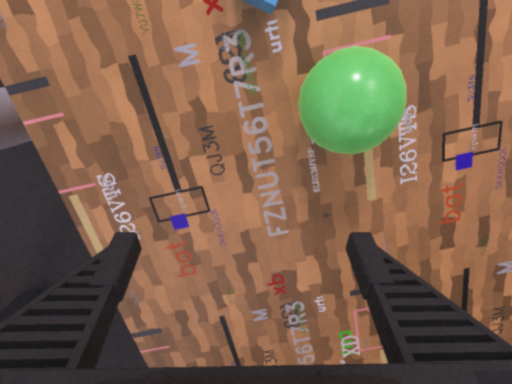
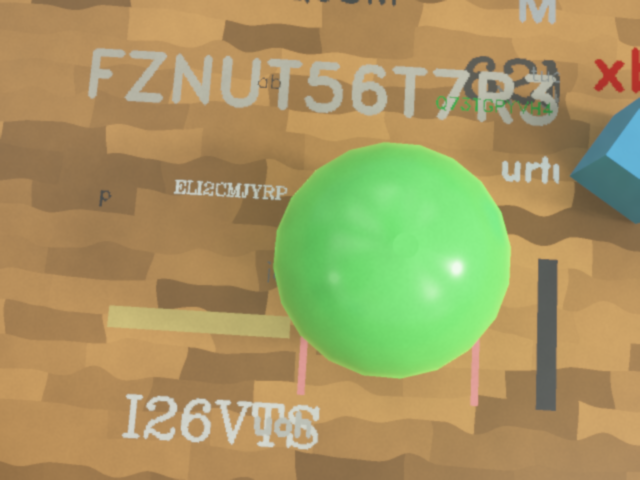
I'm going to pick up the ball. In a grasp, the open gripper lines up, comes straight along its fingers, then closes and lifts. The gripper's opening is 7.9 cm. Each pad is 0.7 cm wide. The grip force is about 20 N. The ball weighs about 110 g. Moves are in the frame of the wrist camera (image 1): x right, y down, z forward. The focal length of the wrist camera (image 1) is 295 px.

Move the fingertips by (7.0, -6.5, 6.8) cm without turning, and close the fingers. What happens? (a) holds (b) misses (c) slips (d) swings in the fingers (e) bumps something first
c

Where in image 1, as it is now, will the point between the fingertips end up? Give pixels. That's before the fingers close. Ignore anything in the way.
(362, 116)

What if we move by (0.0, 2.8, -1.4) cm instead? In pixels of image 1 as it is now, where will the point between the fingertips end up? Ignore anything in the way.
(243, 332)

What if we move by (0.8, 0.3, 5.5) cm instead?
(261, 229)
